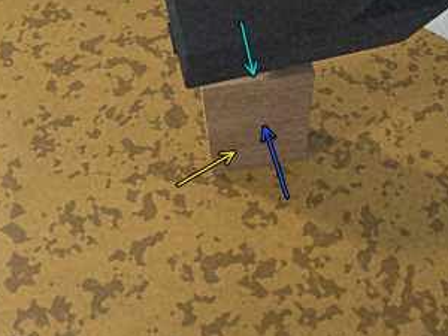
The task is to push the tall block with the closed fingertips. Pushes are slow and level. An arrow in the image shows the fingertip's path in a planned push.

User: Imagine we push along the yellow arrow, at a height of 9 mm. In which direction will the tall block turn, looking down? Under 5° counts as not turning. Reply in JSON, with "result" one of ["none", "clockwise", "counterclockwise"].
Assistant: {"result": "none"}
